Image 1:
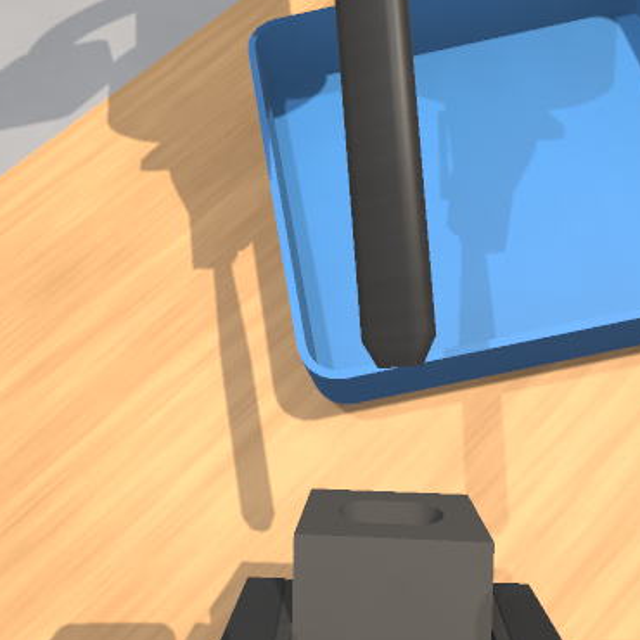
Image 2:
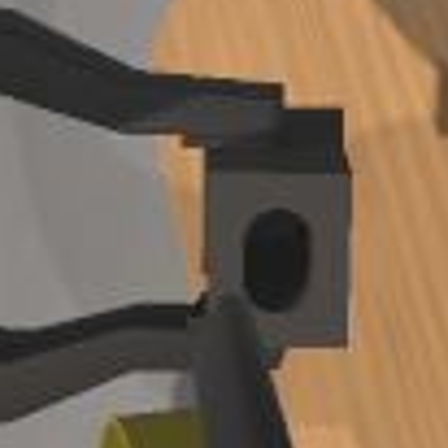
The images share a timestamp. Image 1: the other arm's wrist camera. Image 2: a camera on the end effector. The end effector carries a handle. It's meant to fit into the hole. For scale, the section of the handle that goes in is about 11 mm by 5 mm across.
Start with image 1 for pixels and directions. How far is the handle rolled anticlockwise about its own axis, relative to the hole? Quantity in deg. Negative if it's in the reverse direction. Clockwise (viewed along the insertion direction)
-28
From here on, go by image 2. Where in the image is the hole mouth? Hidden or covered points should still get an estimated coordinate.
(278,261)
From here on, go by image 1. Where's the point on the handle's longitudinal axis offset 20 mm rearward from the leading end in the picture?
(388,225)
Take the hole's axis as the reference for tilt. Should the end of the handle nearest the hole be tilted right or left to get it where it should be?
left
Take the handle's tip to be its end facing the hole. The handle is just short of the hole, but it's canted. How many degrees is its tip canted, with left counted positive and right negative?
-6°
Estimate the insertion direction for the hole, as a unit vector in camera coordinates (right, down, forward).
[-0.02, 1.00, 0.04]
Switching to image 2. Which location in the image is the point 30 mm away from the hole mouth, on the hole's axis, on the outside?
(286,340)
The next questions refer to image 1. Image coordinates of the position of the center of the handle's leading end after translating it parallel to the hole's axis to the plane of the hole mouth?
(395,532)
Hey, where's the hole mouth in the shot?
(390,512)
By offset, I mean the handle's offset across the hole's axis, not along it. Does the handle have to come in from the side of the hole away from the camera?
No
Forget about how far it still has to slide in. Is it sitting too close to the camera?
Yes
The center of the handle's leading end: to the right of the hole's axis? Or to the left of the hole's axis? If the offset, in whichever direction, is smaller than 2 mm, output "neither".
neither
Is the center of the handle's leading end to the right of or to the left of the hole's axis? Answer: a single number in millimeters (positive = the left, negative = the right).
-0.8
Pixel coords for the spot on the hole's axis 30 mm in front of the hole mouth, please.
(395,320)
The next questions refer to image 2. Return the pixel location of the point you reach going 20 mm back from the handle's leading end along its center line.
(229,370)
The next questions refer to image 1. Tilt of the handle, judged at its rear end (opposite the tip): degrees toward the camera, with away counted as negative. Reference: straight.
-4°
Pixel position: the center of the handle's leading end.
(400,367)
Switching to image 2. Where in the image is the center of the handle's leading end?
(219,323)
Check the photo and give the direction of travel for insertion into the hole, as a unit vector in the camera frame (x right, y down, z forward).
[0.01, -0.20, 0.98]
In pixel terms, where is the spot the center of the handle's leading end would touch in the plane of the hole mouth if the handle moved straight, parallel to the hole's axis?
(220,263)
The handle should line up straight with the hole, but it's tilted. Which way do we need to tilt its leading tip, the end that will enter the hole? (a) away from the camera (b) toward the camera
b
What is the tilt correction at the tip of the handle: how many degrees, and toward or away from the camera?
6° toward the camera
